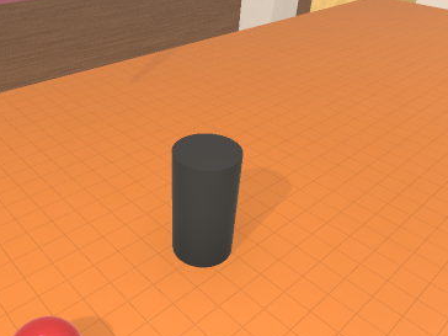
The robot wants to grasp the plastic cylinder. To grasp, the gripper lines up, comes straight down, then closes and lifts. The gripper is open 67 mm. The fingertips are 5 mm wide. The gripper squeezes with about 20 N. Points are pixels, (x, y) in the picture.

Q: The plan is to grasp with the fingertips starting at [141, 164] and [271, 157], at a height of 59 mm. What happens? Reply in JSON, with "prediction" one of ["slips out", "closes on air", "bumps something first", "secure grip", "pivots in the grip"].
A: {"prediction": "secure grip"}
